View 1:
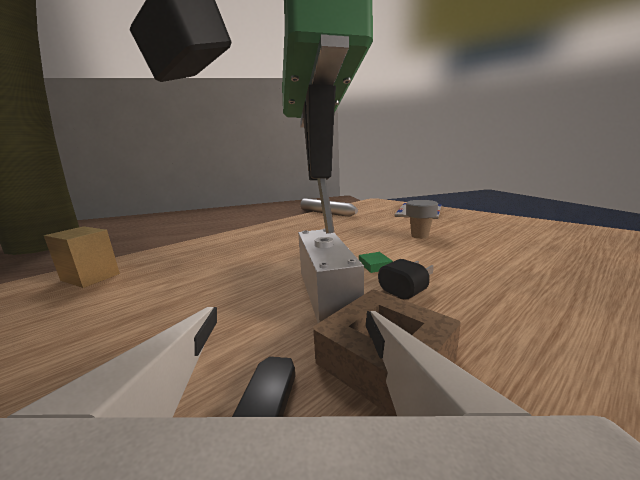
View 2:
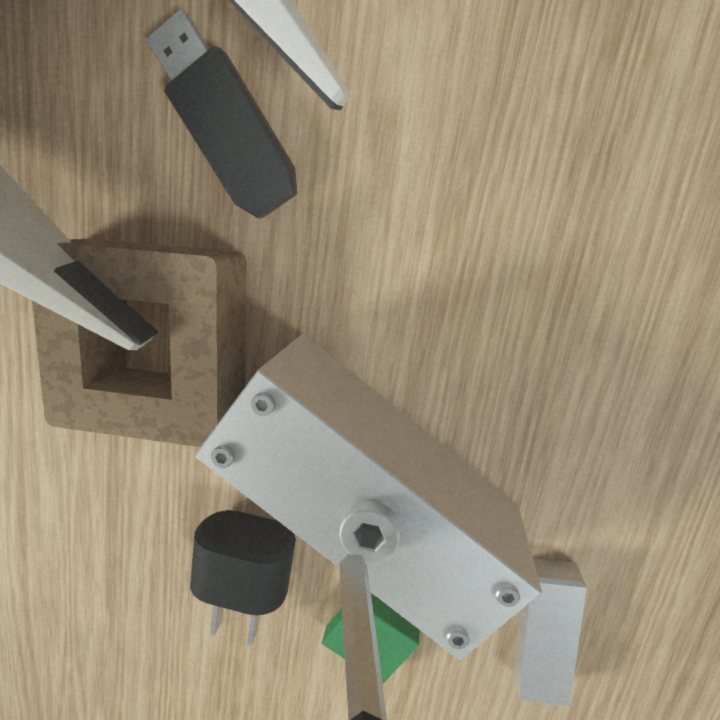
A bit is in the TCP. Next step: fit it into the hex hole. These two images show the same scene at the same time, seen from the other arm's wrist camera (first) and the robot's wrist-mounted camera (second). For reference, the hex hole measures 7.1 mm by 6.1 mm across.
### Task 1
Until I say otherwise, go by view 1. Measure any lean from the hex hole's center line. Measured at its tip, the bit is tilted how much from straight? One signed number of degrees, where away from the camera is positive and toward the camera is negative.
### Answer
-13°
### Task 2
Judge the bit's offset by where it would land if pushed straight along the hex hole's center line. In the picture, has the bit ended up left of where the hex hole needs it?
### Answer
No
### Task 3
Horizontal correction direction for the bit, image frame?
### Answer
left
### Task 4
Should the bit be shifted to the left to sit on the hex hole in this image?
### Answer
Yes
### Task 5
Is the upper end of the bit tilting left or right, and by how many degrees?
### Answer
Left, 7 degrees
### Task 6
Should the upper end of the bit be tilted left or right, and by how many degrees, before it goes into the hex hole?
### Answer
Right, 7 degrees
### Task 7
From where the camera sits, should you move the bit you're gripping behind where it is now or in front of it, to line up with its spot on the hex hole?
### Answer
In front
